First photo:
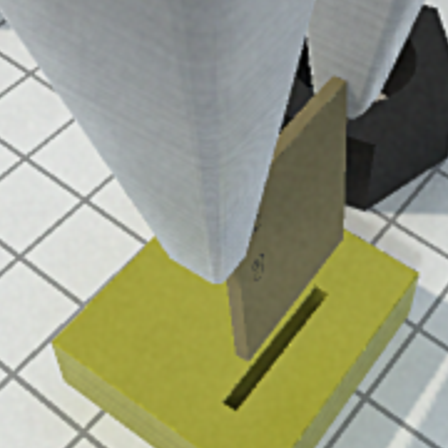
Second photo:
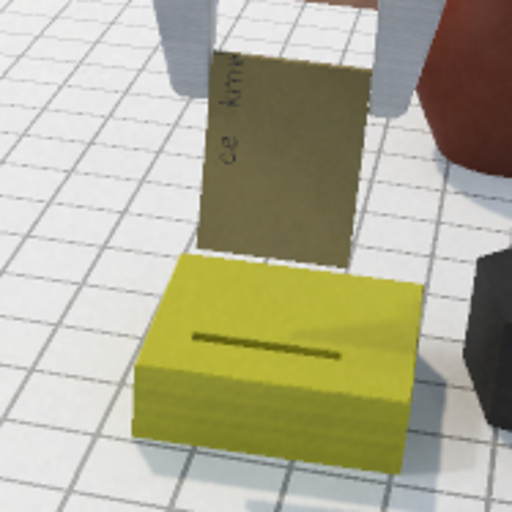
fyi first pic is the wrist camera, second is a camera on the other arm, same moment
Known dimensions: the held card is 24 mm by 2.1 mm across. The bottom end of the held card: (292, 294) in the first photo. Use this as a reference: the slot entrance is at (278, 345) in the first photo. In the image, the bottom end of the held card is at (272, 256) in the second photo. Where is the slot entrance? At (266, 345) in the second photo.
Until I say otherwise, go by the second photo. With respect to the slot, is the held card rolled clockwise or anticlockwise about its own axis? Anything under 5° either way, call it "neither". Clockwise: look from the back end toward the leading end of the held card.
neither

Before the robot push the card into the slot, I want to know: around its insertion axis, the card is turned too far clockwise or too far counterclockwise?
Too far counterclockwise

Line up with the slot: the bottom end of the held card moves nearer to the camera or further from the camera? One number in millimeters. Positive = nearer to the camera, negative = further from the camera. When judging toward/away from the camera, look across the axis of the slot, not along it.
-2

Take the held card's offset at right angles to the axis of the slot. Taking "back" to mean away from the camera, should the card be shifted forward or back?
back

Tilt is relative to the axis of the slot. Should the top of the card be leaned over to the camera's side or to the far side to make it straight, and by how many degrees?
To the camera's side, 5 degrees.

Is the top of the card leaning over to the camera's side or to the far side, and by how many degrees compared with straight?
To the far side, 5 degrees.
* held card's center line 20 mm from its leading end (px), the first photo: (288, 203)
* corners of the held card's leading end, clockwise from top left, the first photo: (331, 233), (343, 239), (248, 363), (235, 355)
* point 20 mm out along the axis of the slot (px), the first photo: (281, 276)
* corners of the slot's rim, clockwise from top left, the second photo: (194, 331), (341, 351), (340, 359), (192, 339)
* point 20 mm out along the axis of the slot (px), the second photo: (275, 236)
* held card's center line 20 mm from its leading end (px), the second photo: (285, 136)
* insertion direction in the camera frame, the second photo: [-0.01, 0.87, 0.50]
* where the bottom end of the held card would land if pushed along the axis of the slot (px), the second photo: (264, 351)
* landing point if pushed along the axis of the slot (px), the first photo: (288, 352)
